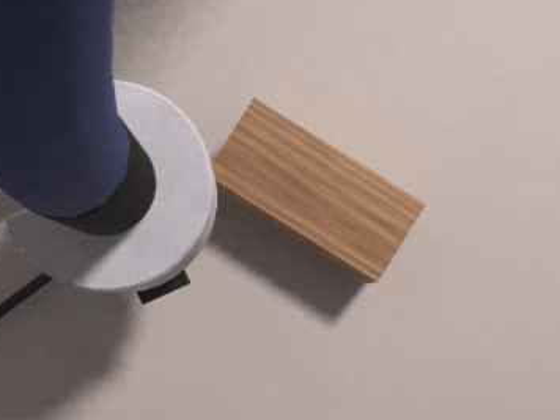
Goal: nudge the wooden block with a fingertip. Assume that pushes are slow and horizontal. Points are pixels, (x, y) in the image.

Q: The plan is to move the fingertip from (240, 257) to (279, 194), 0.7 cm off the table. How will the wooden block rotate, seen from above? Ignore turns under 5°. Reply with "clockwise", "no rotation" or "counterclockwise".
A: clockwise

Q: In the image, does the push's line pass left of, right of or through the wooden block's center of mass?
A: Left of it

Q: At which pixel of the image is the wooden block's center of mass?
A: (312, 194)

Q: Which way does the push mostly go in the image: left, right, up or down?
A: up
